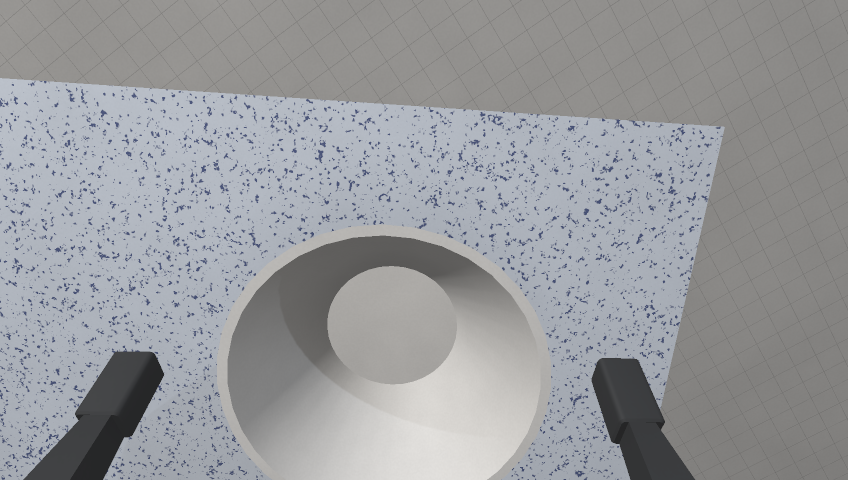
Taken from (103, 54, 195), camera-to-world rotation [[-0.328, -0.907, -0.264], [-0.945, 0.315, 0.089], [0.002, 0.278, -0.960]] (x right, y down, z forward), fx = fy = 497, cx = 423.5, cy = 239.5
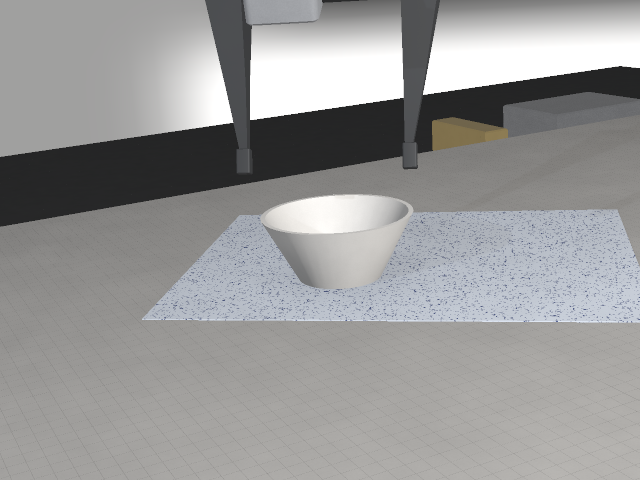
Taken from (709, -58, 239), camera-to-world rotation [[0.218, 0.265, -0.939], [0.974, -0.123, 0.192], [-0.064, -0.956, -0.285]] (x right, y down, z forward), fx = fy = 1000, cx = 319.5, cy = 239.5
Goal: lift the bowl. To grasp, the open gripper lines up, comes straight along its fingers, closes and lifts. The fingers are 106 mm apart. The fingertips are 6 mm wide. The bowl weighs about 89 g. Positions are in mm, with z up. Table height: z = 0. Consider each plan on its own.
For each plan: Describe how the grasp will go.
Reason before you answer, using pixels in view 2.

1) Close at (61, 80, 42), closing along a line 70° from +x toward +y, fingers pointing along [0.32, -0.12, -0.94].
Open fingertips: (252, 240) and (404, 237)
Their height above the table: 42 mm
Way in: clear.
The fingers overlap it by 7 mm from their tips.
They meet a corner or a slope.
That's too steep for friction to hold.
Answer: It slips out as the fingers close.

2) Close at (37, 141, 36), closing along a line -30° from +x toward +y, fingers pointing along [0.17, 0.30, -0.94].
Open fingertips: (385, 249) and (417, 208)
Their height above the table: 36 mm
Way in: clear.
The fingers overlap it by 14 mm from their tips.
They meet a corner or a slope.
That's too steep for friction to hold.
Answer: It slips out as the fingers close.
